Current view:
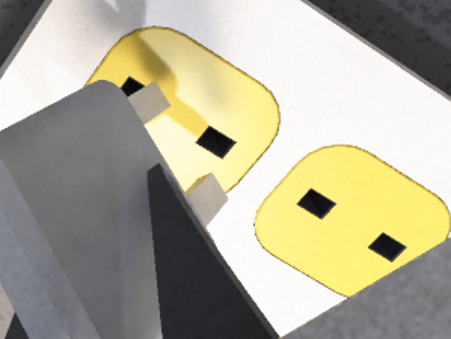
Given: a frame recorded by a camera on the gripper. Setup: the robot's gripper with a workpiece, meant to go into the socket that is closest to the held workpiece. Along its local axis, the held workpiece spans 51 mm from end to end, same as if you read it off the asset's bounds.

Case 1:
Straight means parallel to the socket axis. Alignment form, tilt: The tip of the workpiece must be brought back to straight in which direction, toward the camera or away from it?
The tip must be brought back 13° toward the camera.
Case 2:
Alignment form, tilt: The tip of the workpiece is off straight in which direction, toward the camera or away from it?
The tip is off straight by 13° away from the camera.
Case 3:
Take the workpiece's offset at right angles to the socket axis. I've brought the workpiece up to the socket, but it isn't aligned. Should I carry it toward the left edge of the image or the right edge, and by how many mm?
The left edge, 0.7 mm
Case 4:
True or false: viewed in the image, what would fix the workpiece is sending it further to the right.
False
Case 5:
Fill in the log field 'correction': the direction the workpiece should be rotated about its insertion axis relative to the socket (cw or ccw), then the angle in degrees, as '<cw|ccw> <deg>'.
ccw 16
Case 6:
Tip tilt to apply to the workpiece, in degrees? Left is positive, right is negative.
+32°
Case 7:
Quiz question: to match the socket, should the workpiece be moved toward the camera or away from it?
Toward it
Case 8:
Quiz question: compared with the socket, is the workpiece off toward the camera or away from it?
Away from it
